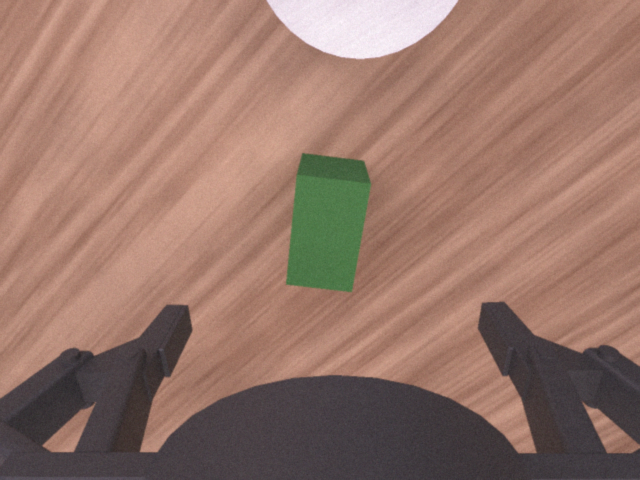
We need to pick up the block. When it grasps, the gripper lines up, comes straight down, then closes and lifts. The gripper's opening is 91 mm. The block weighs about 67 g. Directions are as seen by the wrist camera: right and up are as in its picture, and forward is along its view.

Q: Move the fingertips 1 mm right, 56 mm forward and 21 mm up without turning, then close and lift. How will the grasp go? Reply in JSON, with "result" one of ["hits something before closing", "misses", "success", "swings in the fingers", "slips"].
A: {"result": "misses"}
